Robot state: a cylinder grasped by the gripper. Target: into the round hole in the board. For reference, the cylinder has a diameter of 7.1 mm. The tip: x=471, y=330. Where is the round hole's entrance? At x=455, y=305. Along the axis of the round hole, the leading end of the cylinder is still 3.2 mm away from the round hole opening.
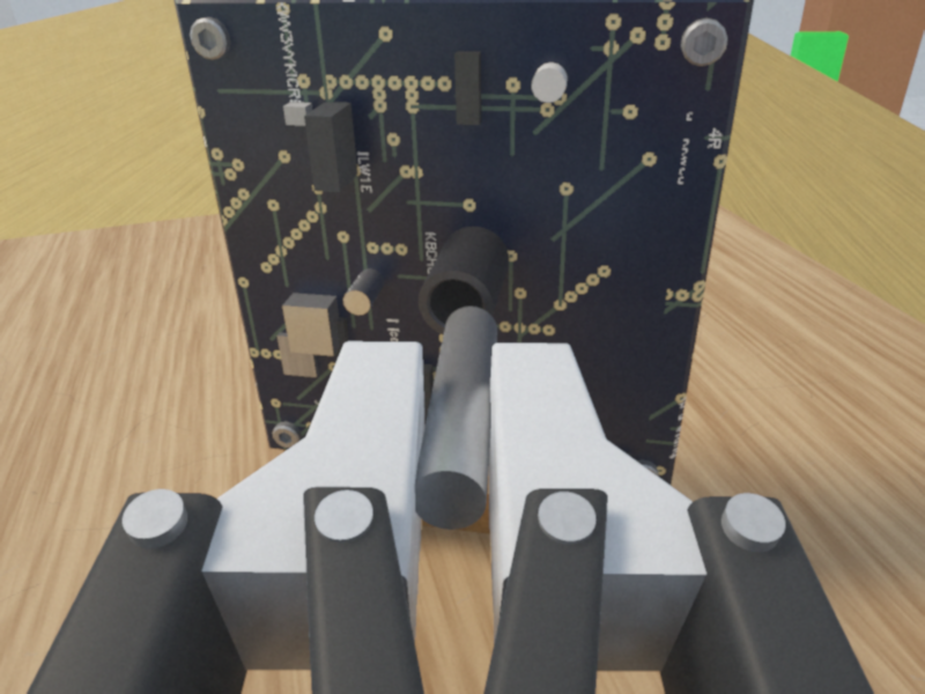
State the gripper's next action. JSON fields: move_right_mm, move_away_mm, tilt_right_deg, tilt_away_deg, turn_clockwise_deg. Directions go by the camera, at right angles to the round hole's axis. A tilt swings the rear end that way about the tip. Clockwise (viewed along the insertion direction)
{"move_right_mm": -3.2, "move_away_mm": -0.8, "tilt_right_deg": -5, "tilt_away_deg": 6, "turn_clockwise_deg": 0}
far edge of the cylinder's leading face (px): x=463, y=351
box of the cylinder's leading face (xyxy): [445, 306, 497, 352]
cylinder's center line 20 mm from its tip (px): x=460, y=412
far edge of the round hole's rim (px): x=447, y=326
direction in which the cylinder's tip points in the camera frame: [0.07, -0.46, 0.88]
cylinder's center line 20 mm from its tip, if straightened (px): x=439, y=419
